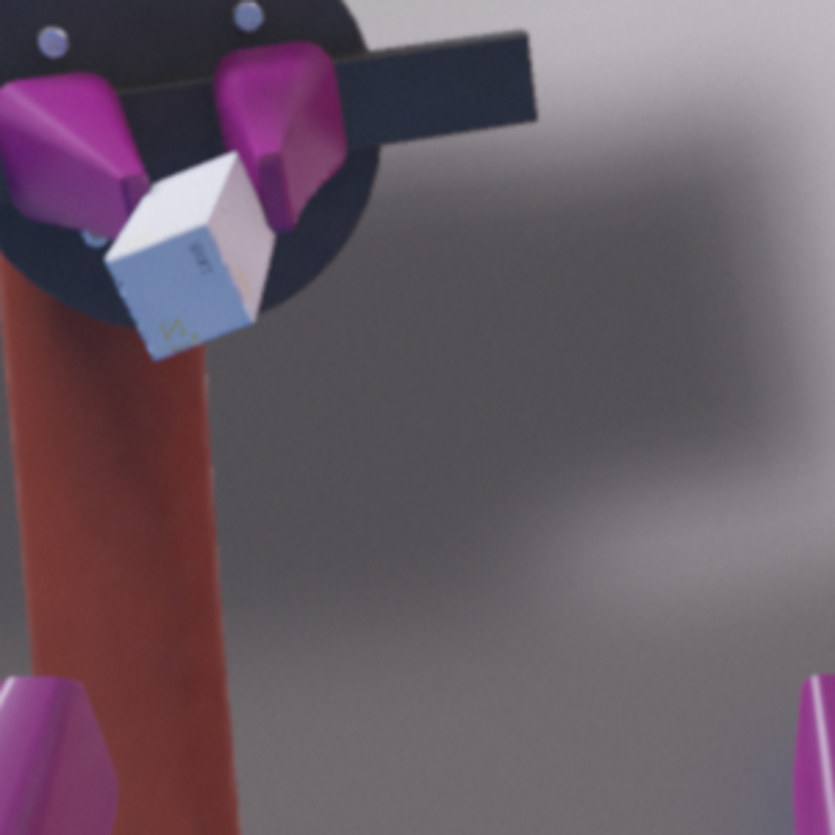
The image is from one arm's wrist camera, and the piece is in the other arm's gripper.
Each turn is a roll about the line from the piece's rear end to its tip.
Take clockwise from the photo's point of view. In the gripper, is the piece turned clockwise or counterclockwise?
Counterclockwise
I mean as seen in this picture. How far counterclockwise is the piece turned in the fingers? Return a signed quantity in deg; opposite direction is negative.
14
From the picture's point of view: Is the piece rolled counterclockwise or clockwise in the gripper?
Counterclockwise
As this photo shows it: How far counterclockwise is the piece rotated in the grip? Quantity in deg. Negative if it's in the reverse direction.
14
